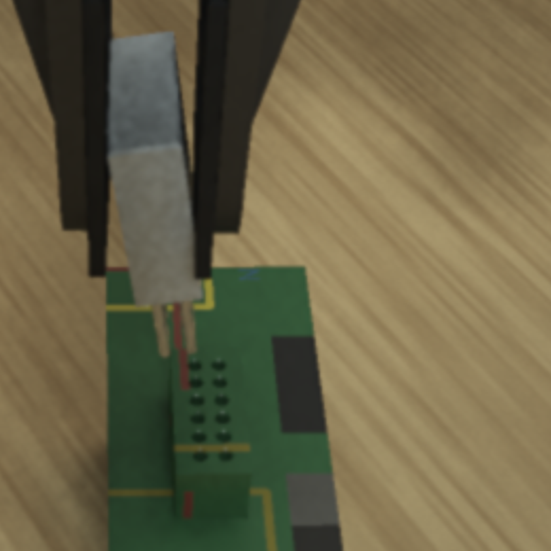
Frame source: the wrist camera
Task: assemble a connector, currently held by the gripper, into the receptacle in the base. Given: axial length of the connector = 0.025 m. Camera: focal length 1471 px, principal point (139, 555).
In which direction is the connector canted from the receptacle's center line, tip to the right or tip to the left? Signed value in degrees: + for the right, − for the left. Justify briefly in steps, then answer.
Tip at (175, 305)
20 mm back along its center line: (149, 138)
If it were straight, that would be at (182, 135)
The difference has a component of 32.9 px to the left
At about 11.42 px/mm, that's 32.9 / 11.42 = 2.9 mm
Its rear end leans asin(2.9 / 20) = 8° that way, so its tip points to the right
=> 8

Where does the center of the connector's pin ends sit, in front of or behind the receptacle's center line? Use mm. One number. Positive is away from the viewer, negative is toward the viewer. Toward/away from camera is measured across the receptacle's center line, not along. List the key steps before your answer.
Tip at (175, 305), receptacle at (209, 408)
Gap along the axis ≈ 11.2 mm
Pushed straight in, it lands at (172, 385)
Its miss has a component of 21.1 px away from the viewer
Scale that way ≈ 7.0 px/mm
Offset = 21.1 / 7.0 = 3.0 mm
=> 3.0

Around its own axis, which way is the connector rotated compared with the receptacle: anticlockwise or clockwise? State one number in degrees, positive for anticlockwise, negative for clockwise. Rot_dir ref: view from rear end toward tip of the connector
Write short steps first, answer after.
Across its tip, its midline runs from (157, 307) to (193, 303)
Matched to the receptacle, that would run from (157, 307) to (193, 303)
So it's rolled about 0°
=> 0

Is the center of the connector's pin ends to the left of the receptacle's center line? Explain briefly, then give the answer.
Tip at (175, 305), receptacle at (209, 408)
Gap along the axis ≈ 11.2 mm
Pushed straight in, it lands at (172, 385)
Its miss has a component of 38.3 px to the left
Scale that way ≈ 9.65 px/mm
Offset = 38.3 / 9.65 = 4.0 mm
=> Yes

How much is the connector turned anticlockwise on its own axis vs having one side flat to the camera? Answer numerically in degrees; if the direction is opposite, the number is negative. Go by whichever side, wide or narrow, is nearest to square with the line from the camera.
-4

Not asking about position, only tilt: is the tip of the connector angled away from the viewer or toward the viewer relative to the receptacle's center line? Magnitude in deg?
Away, 1°

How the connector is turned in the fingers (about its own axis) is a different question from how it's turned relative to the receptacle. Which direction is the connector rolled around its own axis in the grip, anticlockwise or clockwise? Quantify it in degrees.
Anticlockwise, 3°
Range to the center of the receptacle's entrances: 15.2 cm
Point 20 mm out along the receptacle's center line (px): (220, 259)
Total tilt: 8°
